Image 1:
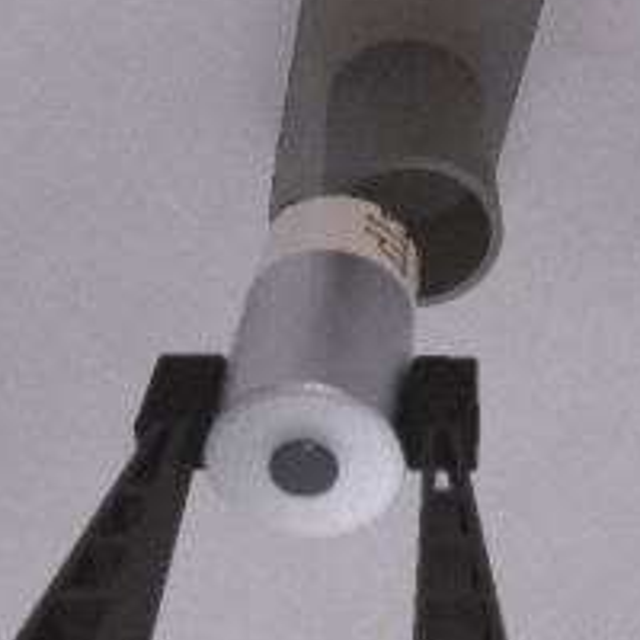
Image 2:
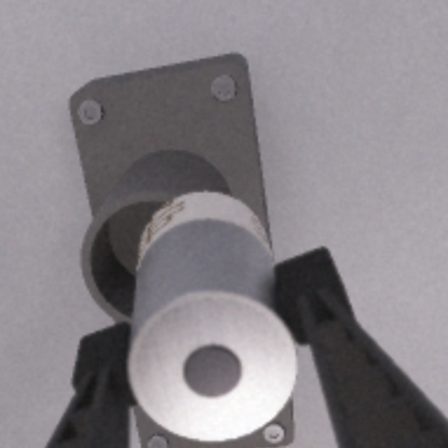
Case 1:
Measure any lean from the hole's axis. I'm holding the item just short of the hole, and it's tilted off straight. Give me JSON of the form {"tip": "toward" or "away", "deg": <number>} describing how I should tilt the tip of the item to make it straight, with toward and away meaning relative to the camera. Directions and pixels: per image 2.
{"tip": "away", "deg": 2}
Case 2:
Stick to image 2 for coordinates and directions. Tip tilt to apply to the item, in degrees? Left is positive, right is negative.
-6°
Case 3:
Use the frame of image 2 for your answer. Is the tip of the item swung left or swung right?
It's swung left.
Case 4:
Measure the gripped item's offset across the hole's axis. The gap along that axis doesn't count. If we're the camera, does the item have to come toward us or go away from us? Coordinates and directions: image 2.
away from us
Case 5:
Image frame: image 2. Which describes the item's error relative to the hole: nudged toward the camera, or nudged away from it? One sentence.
It's nudged toward the camera.
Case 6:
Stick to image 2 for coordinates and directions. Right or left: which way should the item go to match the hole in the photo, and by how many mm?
Left, 9.5 mm
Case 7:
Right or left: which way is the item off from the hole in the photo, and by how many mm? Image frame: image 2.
Right, 9.5 mm
